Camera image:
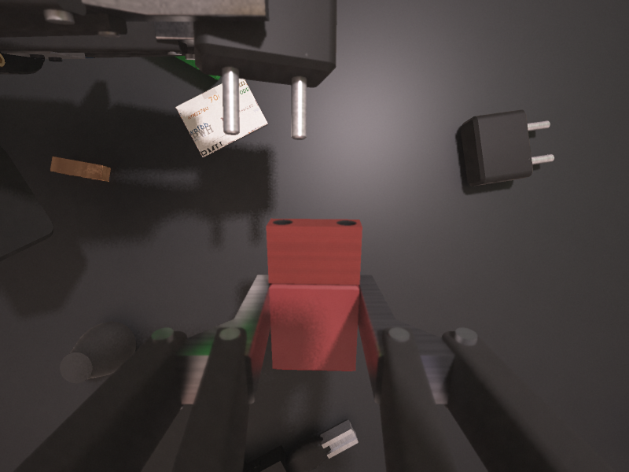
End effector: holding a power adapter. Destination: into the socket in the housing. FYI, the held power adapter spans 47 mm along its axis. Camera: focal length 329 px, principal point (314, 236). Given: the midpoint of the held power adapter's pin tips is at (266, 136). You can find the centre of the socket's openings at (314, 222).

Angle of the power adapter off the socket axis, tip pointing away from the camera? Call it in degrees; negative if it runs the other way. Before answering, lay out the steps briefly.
If it were straight, the power adapter would be seen about 89° from end-on
It's seen about 101° from end-on
Its rear end leans 101 - 89 = 12° further from the camera, so its tip points nearer to the camera
Answer: -12
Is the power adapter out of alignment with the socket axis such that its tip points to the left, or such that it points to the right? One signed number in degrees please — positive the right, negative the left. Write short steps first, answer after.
Tip at (266, 136)
20 mm back along its center line: (265, 61)
If it were straight, that would be at (263, 56)
The difference has a component of 1.7 px to the right
At about 3.75 px/mm, that's 1.7 / 3.75 = 0.5 mm
Its rear end leans asin(0.5 / 20) = 1° that way, so its tip points to the left
Answer: -1
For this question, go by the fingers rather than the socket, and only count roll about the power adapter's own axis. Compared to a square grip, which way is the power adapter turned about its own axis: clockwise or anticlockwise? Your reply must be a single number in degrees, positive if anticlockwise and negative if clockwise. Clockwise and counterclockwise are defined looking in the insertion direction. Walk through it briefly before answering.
Across its tip, its midline runs from (223, 133) to (305, 139)
Square in the fingers, that would run from (225, 136) to (307, 136)
So it's rolled about 21° anticlockwise
Answer: 21
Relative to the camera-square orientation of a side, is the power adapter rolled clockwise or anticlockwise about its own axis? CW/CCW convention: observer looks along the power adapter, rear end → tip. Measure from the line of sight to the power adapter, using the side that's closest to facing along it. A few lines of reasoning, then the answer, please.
Across its tip, its midline runs from (223, 133) to (305, 139)
Square to the camera, that would run from (223, 134) to (307, 138)
So it's rolled about 10° anticlockwise
Answer: Anticlockwise
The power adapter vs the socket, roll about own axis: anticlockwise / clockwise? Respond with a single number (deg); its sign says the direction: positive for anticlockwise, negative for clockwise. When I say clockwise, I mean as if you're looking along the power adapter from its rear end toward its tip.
21
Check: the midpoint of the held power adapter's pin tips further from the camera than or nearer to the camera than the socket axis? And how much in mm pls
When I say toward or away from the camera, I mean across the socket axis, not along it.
Further, 3.0 mm
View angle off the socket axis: 75°
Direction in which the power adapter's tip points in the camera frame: [-0.01, 1.00, 0.10]
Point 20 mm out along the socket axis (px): (314, 153)
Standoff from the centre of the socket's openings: 24.5 mm
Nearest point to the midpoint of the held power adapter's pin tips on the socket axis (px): (314, 136)
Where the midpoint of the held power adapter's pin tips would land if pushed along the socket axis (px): (269, 220)
